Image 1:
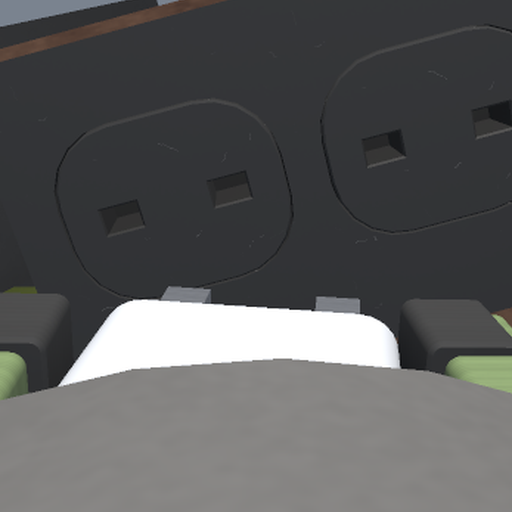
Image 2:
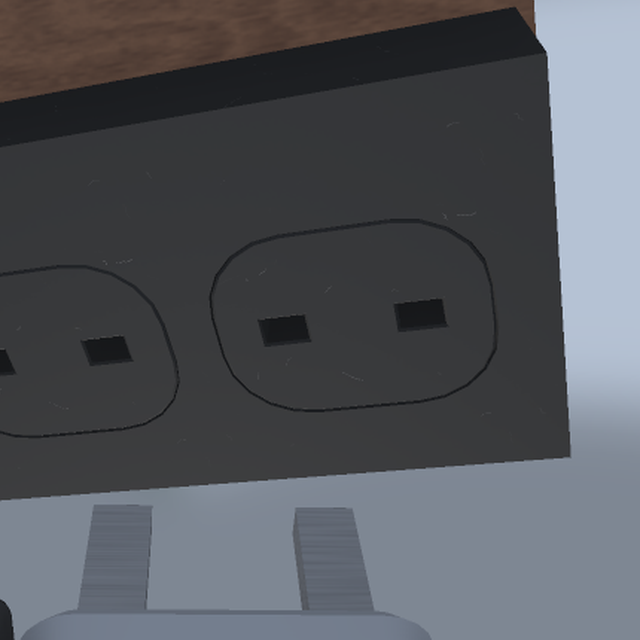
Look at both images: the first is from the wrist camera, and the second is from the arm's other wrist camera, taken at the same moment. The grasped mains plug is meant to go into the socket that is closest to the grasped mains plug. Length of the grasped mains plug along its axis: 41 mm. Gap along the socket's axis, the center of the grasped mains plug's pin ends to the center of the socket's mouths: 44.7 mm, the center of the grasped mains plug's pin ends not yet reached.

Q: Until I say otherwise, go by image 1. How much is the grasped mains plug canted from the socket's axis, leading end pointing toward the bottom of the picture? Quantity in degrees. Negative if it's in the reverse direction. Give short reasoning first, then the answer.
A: Leading end at [263, 304]
10 mm back along its center line: [255, 331]
If it were straight, that would be at [266, 328]
The difference has a component of 3.4 px toward the bottom of the picture
At about 6.81 px/mm, that's 3.4 / 6.81 = 0.5 mm
Its tail end leans asin(0.5 / 10) = 3° that way, so its leading end points toward the top of the picture
Answer: -3
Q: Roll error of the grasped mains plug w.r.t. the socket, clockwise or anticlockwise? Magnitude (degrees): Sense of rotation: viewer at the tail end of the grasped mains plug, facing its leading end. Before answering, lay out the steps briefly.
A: Across its leading end, its midline runs from [169, 297] to [358, 310]
Matched to the socket, that would run from [173, 322] to [356, 284]
So it's rolled about 16° clockwise
Answer: clockwise, 16°
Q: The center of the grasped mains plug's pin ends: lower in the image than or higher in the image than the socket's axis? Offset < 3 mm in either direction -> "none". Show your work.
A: Leading end at [263, 304], socket at [175, 204]
Gap along the axis ≈ 44.7 mm
Pushed straight in, it lands at [253, 231]
Its miss has a component of 28.2 px toward the bottom of the picture
Scale that way ≈ 4.96 px/mm
Offset = 28.2 / 4.96 = 5.7 mm
Answer: lower
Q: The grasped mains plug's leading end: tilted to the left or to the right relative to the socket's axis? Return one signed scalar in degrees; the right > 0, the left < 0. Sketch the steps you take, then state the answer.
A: Leading end at [263, 304]
10 mm back along its center line: [255, 331]
If it were straight, that would be at [266, 328]
The difference has a component of 11.1 px to the left
At about 7.29 px/mm, that's 11.1 / 7.29 = 1.5 mm
Its tail end leans asin(1.5 / 10) = 9° that way, so its leading end points to the right
Answer: 9
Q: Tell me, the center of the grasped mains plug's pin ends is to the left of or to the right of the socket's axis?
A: right
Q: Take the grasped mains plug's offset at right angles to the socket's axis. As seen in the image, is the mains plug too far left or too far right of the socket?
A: Too far right
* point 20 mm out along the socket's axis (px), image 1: [169, 228]
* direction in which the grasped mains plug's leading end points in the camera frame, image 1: [0.08, -0.41, 0.91]
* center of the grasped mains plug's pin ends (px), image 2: [223, 516]
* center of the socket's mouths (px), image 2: [352, 322]
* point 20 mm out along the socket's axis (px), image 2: [353, 410]
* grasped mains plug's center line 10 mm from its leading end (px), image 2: [225, 595]
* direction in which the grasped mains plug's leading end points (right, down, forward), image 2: [-0.04, -0.43, 0.90]
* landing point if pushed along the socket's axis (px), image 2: [259, 286]
